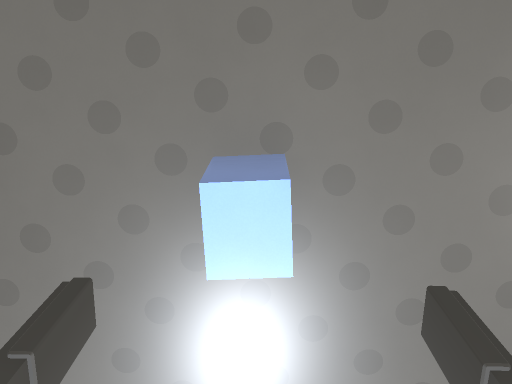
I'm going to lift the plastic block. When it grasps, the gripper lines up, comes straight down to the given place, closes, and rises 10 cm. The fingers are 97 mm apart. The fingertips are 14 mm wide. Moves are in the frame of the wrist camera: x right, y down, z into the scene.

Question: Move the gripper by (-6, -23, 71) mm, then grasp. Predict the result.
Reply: It's held firmly, and lifts cleanly.

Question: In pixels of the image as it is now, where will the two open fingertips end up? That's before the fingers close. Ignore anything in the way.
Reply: (136, 214) and (354, 219)

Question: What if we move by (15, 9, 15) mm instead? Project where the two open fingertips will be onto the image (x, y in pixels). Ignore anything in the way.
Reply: (155, 318) and (451, 326)
